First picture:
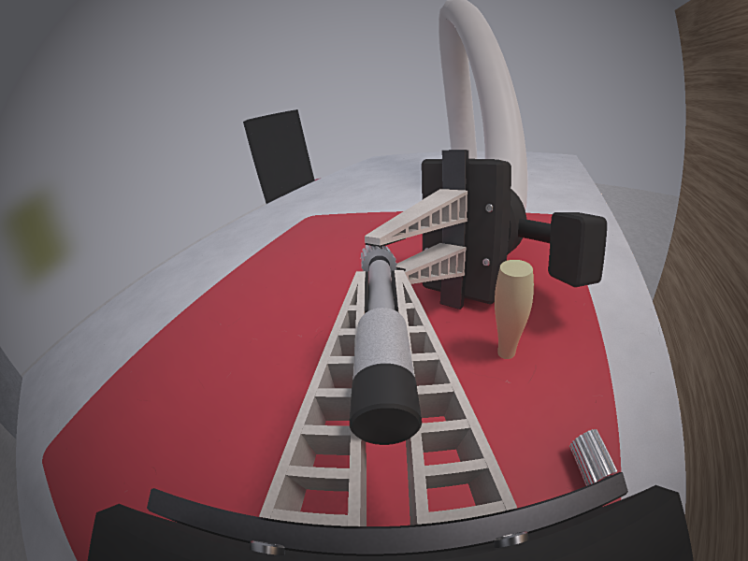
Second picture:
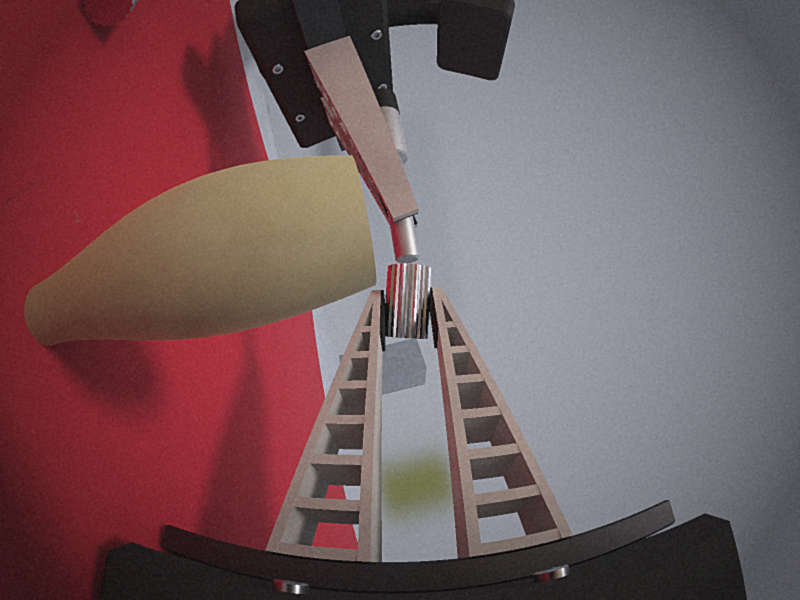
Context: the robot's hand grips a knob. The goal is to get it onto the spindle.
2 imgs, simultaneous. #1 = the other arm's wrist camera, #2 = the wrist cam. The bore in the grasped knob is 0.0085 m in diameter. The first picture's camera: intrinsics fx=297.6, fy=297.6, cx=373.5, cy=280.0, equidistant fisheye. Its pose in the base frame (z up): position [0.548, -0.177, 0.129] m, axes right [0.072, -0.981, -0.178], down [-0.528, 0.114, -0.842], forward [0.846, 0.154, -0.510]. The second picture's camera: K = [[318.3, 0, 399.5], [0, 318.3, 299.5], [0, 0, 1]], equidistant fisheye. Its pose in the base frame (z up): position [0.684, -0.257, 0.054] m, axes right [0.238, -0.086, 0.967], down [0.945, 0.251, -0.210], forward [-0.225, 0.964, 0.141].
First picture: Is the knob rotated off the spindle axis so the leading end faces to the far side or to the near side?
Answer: Near side

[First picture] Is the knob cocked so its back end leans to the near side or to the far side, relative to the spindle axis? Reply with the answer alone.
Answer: Far side
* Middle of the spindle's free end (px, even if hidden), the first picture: (379, 268)
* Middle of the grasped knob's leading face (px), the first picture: (379, 266)
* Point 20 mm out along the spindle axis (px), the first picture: (378, 250)
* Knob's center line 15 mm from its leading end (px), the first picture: (376, 259)
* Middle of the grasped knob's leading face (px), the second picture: (409, 267)
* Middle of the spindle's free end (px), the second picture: (408, 260)
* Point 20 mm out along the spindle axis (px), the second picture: (418, 321)
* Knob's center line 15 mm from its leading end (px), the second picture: (407, 314)
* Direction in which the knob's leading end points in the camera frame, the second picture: [0.06, -1.00, 0.08]
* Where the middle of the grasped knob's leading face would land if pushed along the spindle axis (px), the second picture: (408, 260)
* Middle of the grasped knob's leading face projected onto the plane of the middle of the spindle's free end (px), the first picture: (379, 268)
